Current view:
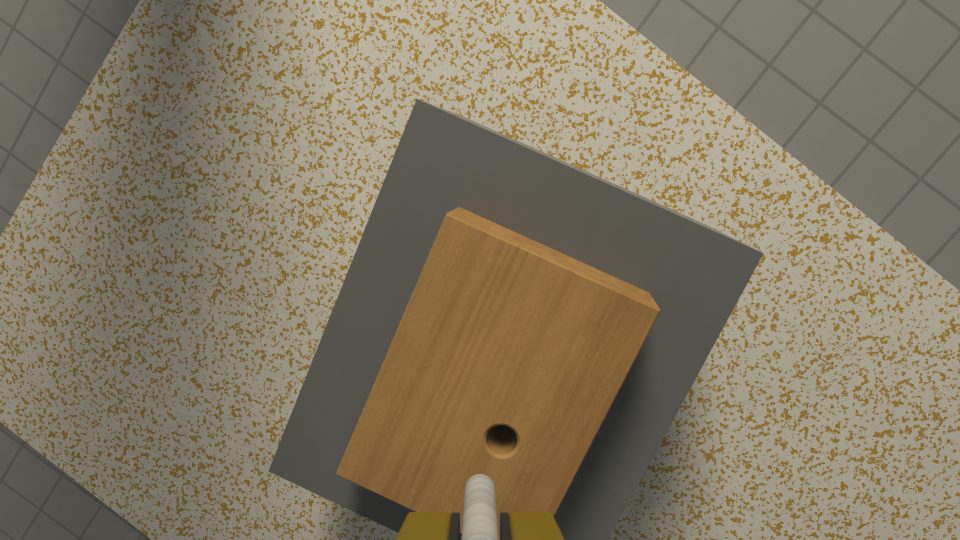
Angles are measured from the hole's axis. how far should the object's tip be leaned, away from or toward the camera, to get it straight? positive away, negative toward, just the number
-11.3°
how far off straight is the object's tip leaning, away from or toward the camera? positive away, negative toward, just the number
+11.3°
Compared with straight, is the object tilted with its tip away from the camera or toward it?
It's tilted with its tip away from the camera.
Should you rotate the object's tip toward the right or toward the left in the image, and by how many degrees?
Toward the right, 4.6°
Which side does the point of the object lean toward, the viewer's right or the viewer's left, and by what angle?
The viewer's left, 4.6°
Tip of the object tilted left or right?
Left
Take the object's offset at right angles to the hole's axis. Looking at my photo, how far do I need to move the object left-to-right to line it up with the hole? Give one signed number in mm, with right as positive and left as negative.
+2.7 mm
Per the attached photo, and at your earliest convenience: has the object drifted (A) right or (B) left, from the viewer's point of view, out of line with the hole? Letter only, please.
B
